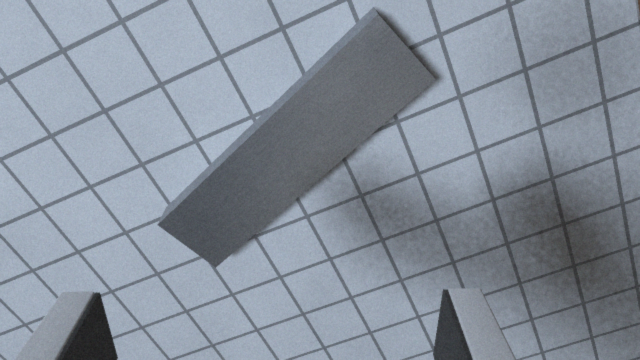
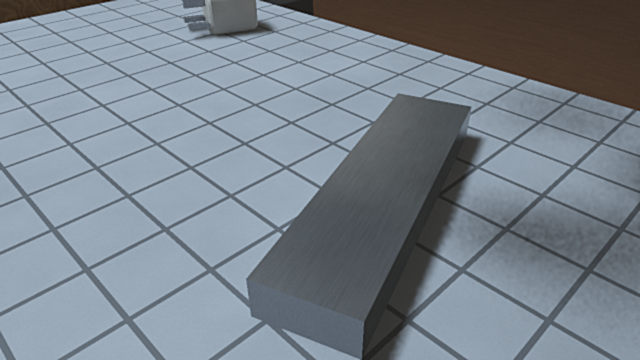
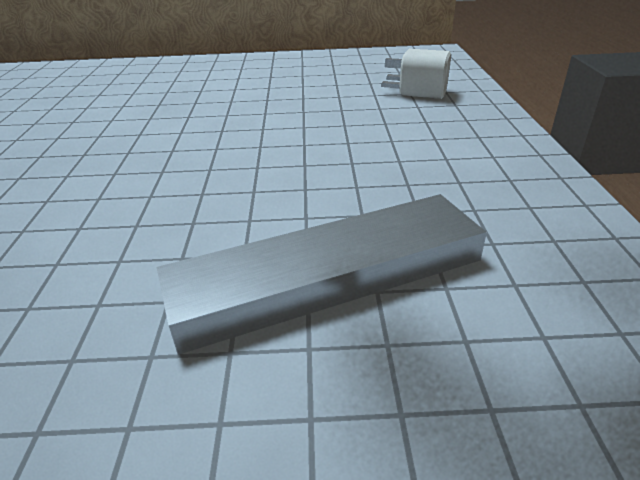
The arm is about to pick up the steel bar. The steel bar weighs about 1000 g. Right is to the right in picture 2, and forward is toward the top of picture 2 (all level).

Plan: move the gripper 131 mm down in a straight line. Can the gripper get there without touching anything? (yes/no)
yes
